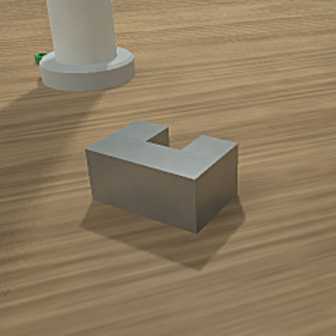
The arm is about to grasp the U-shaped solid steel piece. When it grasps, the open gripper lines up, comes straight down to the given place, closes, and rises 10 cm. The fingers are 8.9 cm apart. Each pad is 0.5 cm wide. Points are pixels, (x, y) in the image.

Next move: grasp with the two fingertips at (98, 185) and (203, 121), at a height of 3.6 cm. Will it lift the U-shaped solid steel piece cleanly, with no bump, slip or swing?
No
